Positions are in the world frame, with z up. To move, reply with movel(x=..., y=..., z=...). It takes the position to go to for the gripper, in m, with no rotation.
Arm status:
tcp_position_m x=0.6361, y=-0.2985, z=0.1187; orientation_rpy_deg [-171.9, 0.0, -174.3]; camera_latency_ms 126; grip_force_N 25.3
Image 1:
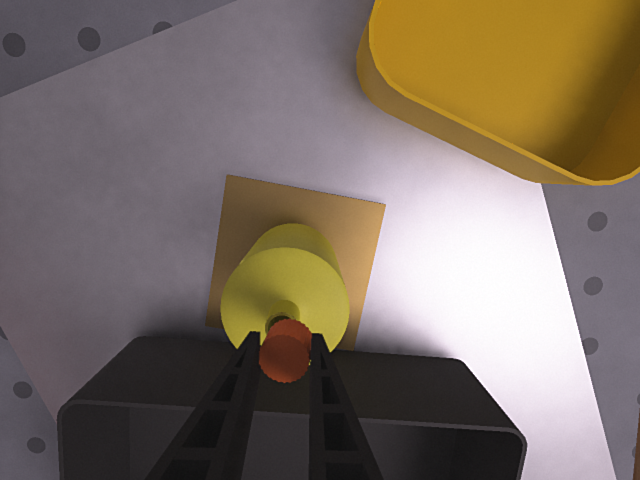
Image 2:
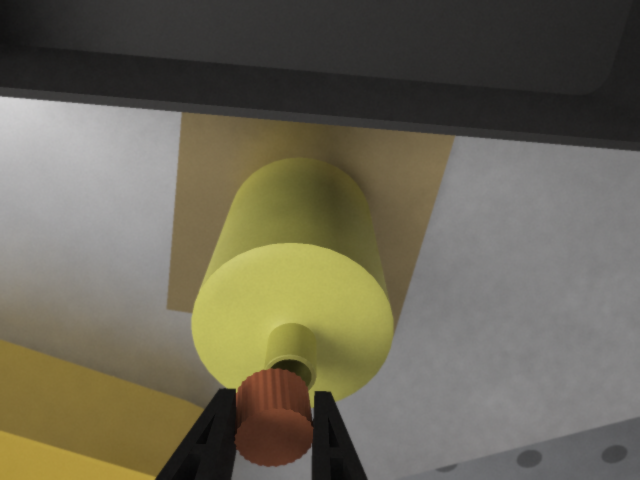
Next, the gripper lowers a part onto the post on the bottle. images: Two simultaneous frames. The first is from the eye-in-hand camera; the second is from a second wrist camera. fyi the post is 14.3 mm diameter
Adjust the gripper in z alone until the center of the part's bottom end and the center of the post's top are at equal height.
movel(x=0.6361, y=-0.2985, z=0.1099)
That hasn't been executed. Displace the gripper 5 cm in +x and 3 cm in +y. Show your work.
Now at x=0.6361, y=-0.2985, z=0.1187
Move by x=0.0500, y=0.0300, z=0.0000
x: 0.6361 + 0.0500 = 0.6861
y: -0.2985 + 0.0300 = -0.2685
z: 0.1187 + 0.0000 = 0.1187
Final answer: movel(x=0.6861, y=-0.2685, z=0.1187)
